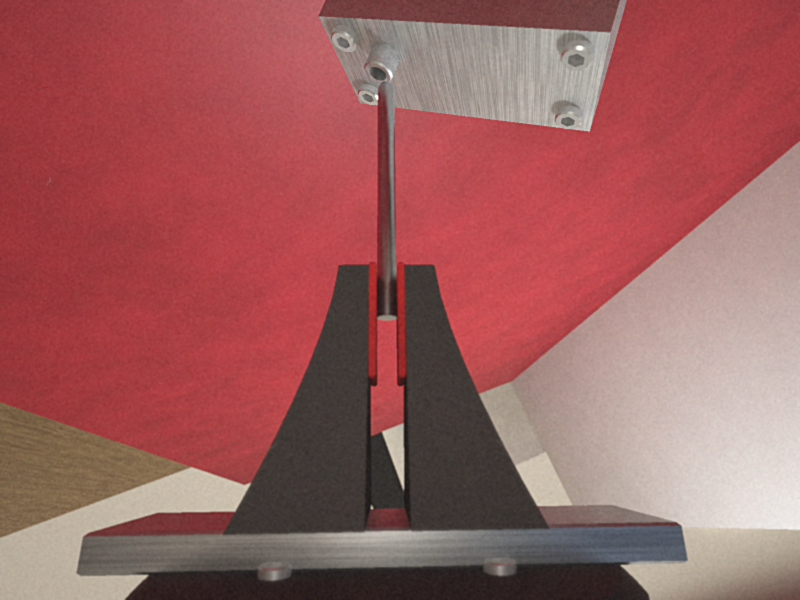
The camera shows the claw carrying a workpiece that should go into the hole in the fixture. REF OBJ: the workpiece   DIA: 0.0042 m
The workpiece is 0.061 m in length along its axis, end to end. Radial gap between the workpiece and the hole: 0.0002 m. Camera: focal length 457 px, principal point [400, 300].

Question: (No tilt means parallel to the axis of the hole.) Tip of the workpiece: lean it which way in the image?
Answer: Right
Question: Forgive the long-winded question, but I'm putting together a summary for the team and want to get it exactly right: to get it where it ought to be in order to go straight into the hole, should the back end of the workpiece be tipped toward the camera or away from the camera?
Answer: Away
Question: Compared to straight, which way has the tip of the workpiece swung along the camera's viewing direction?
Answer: Away from the camera
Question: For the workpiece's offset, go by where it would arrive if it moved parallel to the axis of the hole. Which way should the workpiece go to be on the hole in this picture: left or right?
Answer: left
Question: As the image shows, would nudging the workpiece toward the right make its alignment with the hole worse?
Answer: Yes
